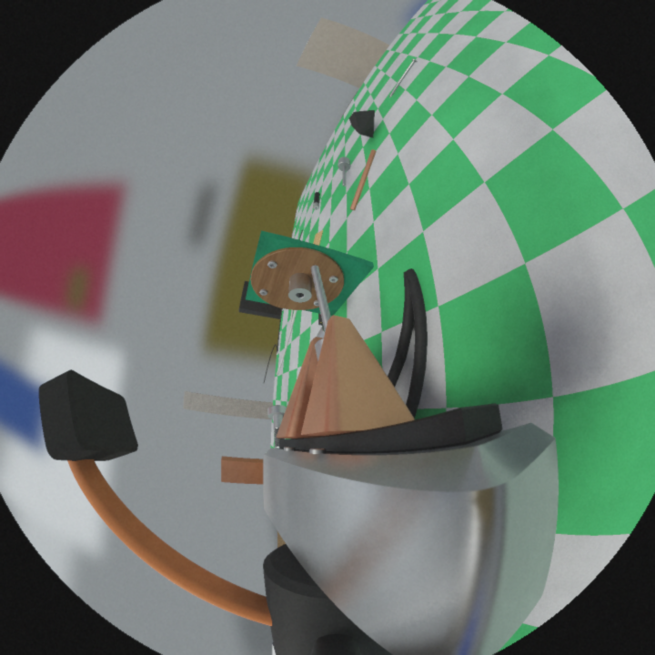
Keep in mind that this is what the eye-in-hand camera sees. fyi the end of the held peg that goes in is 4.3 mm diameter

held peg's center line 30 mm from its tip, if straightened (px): (314, 313)
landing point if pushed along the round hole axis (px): (314, 253)
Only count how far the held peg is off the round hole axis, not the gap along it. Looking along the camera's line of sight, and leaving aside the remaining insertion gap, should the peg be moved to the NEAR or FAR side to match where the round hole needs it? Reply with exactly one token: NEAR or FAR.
FAR
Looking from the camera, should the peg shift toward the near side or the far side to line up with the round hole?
Far side
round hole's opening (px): (300, 295)
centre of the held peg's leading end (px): (314, 267)
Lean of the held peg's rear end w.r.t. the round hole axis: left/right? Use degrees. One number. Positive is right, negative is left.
10.0
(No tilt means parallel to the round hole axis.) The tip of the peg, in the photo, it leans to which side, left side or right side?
left
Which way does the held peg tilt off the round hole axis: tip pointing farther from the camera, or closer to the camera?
closer
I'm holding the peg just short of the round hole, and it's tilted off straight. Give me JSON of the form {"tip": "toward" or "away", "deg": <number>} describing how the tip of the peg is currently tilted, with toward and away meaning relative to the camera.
{"tip": "toward", "deg": 3.8}
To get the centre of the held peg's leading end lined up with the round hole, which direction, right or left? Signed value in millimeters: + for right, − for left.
-9
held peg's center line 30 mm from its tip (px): (325, 314)
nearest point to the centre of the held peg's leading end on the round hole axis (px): (299, 308)
